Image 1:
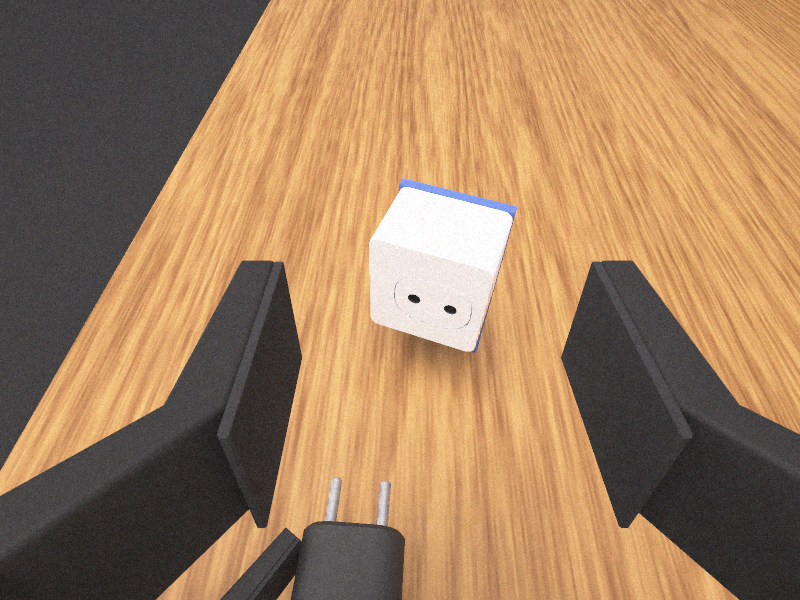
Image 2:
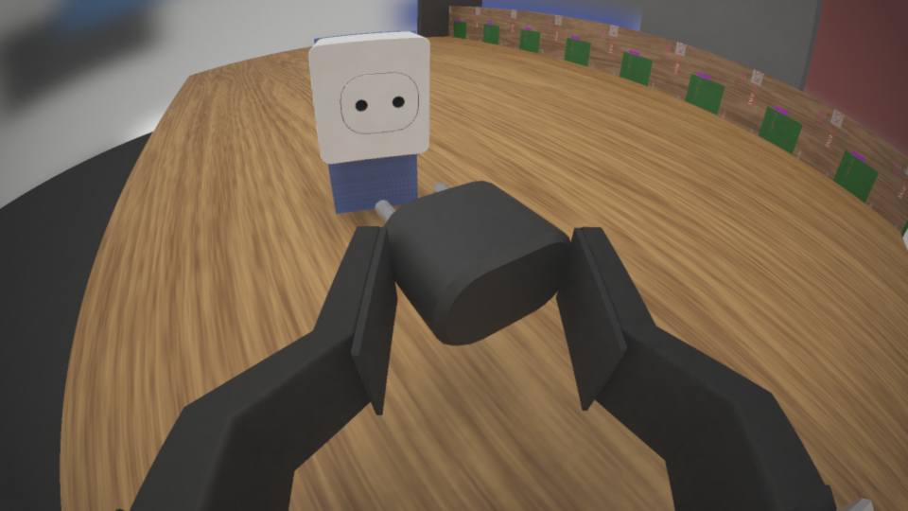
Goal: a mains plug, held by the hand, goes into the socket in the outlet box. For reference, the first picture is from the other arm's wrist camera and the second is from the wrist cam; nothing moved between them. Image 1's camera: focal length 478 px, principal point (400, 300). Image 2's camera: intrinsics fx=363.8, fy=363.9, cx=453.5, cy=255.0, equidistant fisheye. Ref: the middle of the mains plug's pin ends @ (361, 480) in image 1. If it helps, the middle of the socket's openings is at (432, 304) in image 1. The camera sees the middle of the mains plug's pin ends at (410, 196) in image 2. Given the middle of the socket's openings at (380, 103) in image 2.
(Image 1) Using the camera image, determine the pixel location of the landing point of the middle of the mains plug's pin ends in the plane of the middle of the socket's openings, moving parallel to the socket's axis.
(431, 309)
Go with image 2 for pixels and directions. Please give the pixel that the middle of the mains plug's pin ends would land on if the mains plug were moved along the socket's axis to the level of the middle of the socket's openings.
(381, 111)
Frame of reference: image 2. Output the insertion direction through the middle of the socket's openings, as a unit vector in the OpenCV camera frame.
[-0.27, -0.61, 0.74]
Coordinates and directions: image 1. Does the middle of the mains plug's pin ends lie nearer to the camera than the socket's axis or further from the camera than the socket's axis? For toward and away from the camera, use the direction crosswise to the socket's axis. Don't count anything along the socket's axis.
further
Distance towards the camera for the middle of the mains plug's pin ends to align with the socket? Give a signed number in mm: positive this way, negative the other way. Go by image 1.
+4.2
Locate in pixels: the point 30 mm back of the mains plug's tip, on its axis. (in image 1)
(350, 566)
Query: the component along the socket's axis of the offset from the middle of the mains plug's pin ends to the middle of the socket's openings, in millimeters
91.5 mm
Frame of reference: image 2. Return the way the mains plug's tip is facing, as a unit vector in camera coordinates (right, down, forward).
[-0.53, -0.53, 0.67]
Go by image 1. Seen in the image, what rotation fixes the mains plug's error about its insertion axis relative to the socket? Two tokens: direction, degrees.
clockwise 2
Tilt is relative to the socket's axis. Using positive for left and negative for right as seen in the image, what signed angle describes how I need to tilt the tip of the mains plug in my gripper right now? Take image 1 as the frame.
-16°
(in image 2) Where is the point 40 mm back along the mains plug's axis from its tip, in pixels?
(492, 273)
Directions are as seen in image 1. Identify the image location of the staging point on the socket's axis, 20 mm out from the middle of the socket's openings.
(419, 334)
